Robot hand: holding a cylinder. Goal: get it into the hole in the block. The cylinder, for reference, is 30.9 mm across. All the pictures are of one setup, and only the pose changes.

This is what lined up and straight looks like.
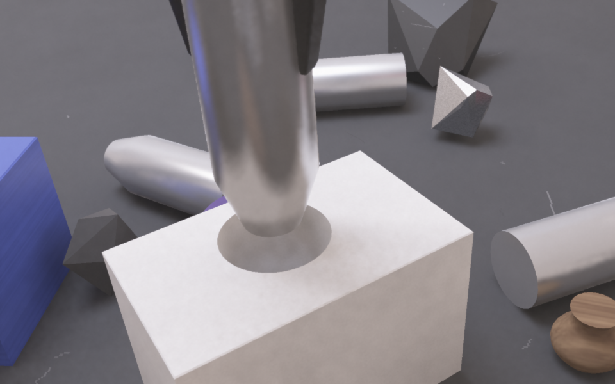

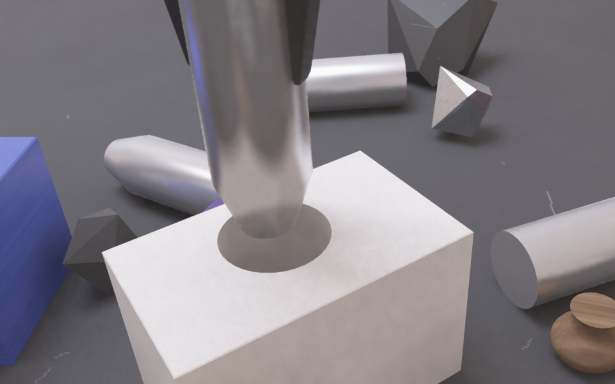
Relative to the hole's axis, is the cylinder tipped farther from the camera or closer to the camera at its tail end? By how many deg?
0°
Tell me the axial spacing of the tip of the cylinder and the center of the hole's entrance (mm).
0.6 mm

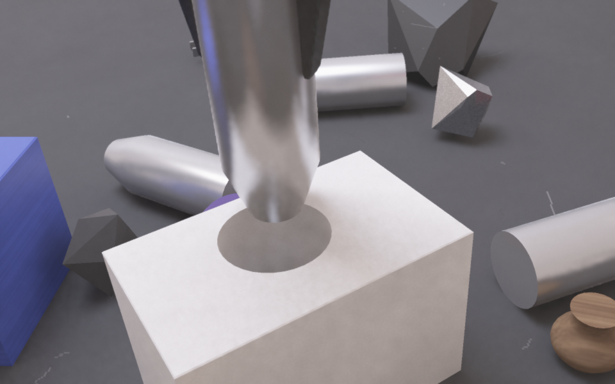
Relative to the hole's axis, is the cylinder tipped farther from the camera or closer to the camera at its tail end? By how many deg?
closer, 4°
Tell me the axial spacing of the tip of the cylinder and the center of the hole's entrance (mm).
0.8 mm

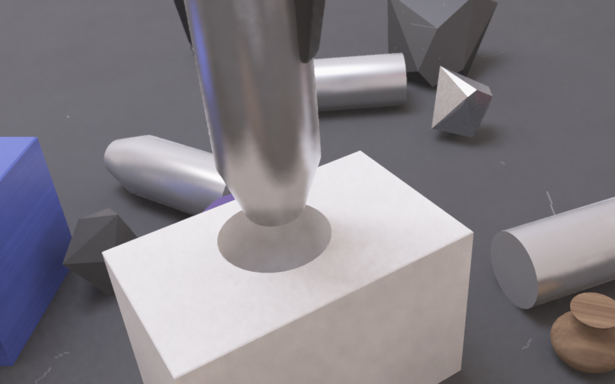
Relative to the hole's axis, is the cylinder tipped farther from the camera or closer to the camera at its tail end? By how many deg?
0°
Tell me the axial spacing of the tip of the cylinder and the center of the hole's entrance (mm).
8.8 mm

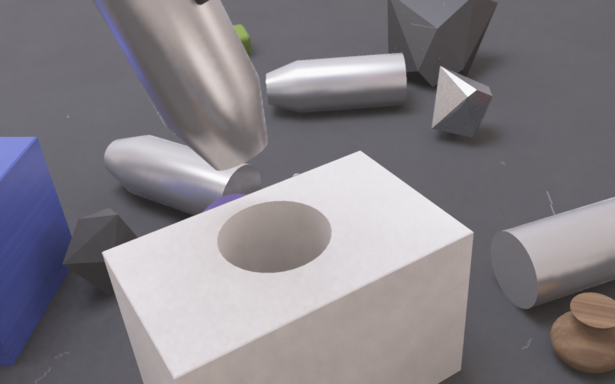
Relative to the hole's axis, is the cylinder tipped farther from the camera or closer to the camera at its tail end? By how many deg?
farther, 13°
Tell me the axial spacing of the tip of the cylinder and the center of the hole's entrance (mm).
23.9 mm

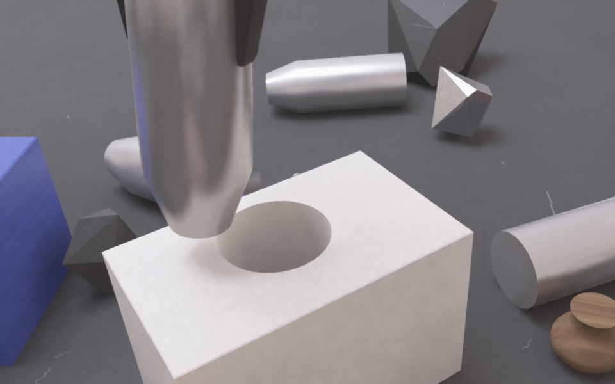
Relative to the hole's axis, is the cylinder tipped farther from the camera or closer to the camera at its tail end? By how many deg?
farther, 4°
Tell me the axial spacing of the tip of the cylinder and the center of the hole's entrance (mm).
11.7 mm

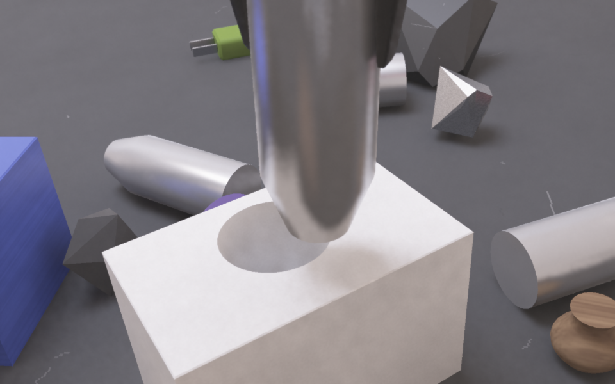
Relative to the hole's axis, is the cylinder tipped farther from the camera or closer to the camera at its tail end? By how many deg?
closer, 2°
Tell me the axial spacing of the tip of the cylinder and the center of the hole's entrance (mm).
13.6 mm

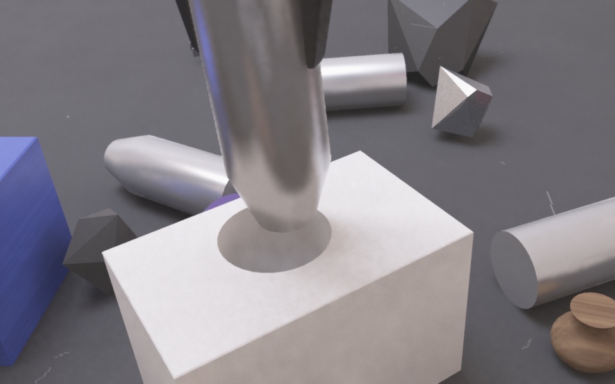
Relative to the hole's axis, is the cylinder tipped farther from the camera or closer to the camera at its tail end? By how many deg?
farther, 2°
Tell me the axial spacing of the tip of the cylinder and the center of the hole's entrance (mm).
7.0 mm
